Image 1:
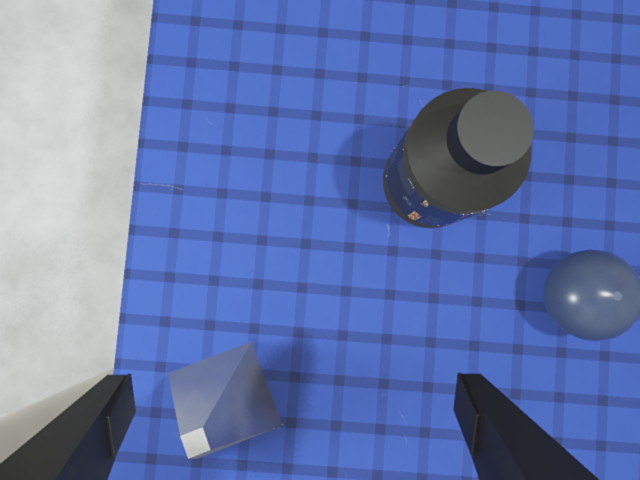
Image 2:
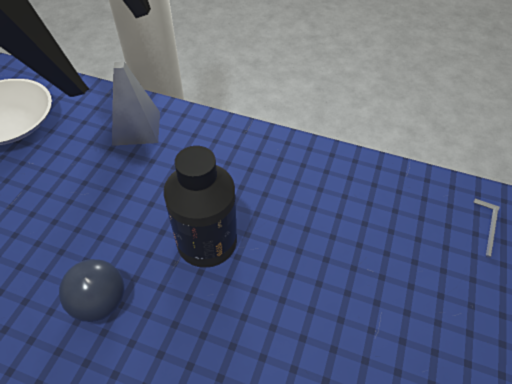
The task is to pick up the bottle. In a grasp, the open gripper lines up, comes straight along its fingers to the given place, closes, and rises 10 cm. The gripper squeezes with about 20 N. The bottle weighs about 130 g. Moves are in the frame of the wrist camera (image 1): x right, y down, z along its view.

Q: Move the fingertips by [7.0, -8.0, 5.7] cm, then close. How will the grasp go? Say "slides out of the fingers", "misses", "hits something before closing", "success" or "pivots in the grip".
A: success
